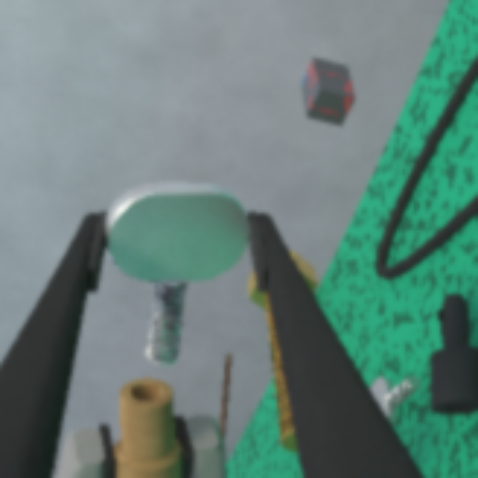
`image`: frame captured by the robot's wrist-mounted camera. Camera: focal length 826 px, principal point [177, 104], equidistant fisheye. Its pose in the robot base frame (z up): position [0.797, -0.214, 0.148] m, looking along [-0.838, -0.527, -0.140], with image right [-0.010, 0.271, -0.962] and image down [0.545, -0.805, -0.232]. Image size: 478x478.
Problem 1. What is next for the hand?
Swing the gripped component's back end 6° left and 4° to the far side, pivoting on its tip. Shift the gripped component 3 mm left and 4 mm to the far side. Then push it straight in.

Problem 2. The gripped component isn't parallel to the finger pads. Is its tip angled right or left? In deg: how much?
left, 6°

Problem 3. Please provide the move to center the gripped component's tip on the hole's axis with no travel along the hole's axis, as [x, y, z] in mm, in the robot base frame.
[-3.6, -2.1, 2.9]

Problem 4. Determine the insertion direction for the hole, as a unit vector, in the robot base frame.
[0.32, -0.91, -0.26]

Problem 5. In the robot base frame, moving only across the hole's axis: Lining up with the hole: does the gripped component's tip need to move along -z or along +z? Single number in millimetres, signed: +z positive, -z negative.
3

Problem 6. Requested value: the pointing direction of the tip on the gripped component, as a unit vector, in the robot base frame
[0.26, -0.95, -0.16]

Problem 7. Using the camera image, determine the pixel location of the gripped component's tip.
[162, 356]

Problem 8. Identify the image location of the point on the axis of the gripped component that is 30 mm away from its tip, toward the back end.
[180, 212]

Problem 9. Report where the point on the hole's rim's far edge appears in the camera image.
[146, 383]

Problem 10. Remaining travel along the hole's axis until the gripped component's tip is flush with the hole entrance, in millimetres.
11 mm

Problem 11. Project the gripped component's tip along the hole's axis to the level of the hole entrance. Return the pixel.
[162, 402]
